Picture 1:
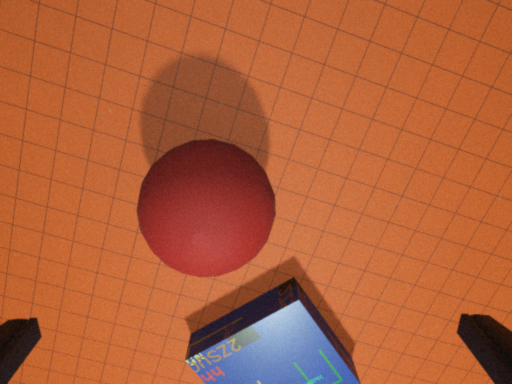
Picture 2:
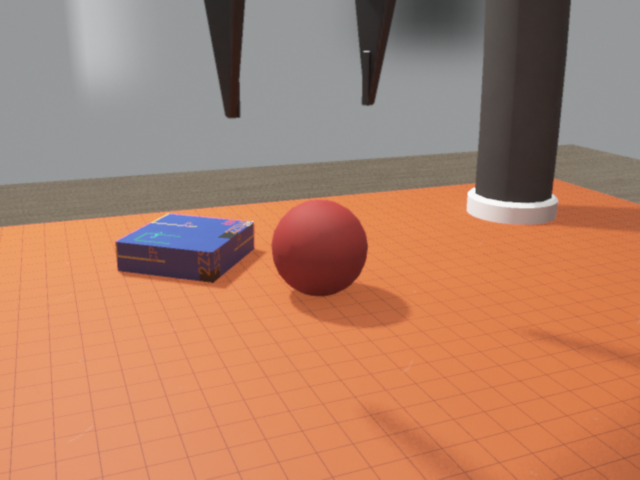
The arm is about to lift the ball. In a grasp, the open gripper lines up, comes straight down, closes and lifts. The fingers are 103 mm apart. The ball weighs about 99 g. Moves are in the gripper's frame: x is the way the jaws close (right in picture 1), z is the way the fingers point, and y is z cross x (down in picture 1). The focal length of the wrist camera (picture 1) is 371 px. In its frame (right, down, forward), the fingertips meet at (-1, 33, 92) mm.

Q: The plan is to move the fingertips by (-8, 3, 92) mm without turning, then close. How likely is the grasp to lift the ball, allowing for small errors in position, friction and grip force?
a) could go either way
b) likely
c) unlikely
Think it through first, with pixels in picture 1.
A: Open fingertips: (125, 198) and (339, 197)
Their height above the table: 40 mm
Way in: clear.
The fingers overlap it by 27 mm from their tips.
Width at the pads: 64 mm
Once gripped, the pads press on it about 20° from head-on.
Weight: about 99 g
Center of mass: (208, 207), 8 mm horizontally from the middle of where it's gripped
The pads can hold that.
Answer: b

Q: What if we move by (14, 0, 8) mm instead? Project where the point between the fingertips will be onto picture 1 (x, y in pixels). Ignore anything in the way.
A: (302, 302)
